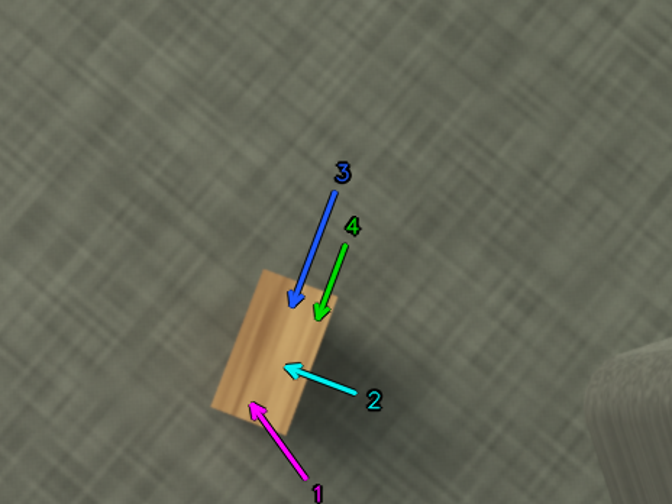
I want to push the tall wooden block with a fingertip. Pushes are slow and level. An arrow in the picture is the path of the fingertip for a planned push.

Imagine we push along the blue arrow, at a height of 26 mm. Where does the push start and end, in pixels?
From (334, 192) to (292, 305)

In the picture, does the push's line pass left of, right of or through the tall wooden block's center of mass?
Through it

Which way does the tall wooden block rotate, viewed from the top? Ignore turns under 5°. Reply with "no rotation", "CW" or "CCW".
no rotation
